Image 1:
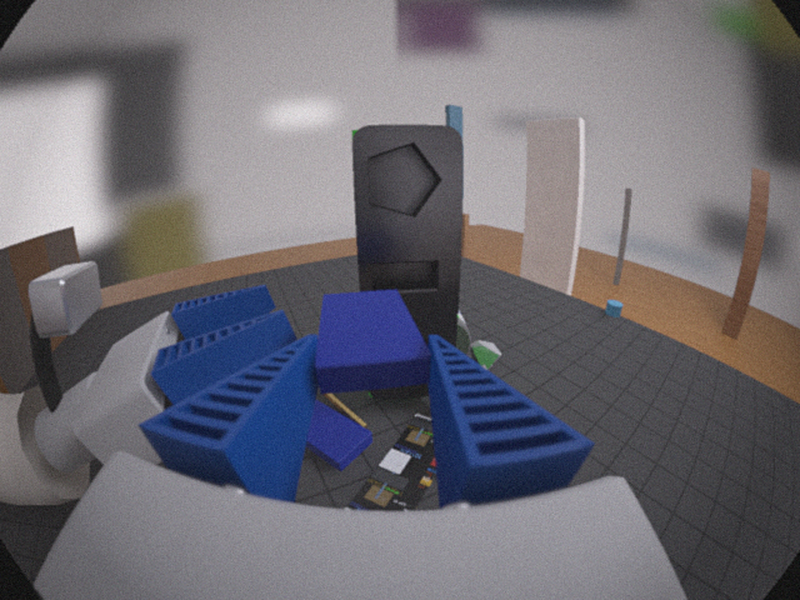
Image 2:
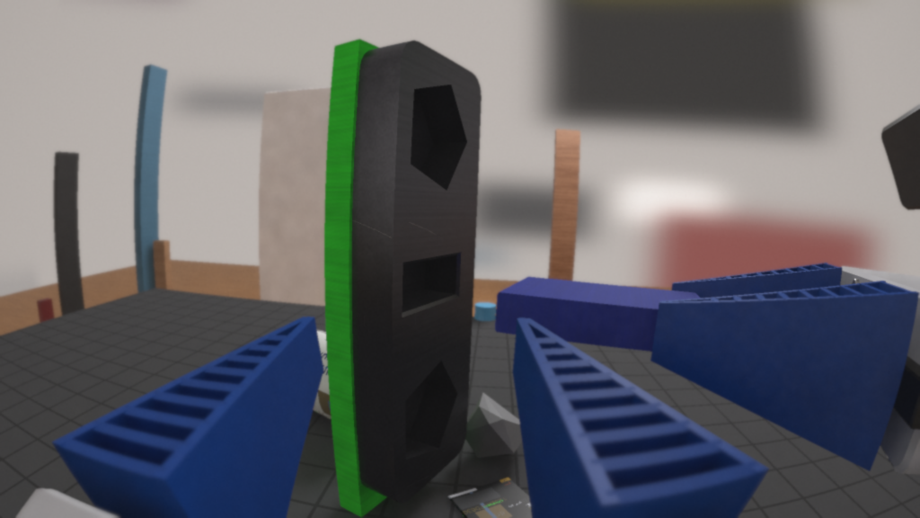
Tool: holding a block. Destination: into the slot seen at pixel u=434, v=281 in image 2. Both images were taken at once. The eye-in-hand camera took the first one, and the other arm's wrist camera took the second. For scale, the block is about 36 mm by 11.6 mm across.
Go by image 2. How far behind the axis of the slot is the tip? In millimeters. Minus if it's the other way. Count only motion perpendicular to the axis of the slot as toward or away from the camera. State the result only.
-26
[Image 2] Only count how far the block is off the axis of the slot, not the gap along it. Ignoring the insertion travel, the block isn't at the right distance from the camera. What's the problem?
It's too close to the camera.
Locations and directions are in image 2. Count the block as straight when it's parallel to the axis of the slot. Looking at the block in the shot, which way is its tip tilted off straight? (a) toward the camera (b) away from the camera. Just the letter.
a
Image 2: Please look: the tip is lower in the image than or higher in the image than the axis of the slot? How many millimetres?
lower, 3 mm
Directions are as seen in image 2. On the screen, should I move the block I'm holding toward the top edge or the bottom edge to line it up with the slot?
top
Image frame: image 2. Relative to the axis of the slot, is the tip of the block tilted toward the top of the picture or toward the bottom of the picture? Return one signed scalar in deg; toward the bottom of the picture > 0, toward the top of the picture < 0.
1
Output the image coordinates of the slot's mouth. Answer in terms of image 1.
(404,277)
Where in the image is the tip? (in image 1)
(360,302)
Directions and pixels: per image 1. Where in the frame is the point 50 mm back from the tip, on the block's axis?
(371,357)
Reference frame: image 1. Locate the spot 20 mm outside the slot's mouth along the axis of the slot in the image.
(407,288)
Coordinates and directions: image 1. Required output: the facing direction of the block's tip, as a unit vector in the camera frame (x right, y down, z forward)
[-0.20, -0.36, 0.91]
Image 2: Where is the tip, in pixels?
(512,300)
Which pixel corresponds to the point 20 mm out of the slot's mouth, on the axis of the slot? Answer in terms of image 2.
(476,287)
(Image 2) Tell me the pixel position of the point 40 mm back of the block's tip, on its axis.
(637,314)
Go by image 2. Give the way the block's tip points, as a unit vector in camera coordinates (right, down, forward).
[-0.92, -0.09, 0.37]
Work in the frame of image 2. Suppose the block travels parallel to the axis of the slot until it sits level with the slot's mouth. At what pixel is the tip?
(397,283)
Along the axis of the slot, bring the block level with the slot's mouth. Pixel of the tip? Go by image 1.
(363,274)
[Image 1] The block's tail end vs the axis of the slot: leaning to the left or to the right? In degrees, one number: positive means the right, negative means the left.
6
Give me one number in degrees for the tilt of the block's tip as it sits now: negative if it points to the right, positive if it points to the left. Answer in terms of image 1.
+6°
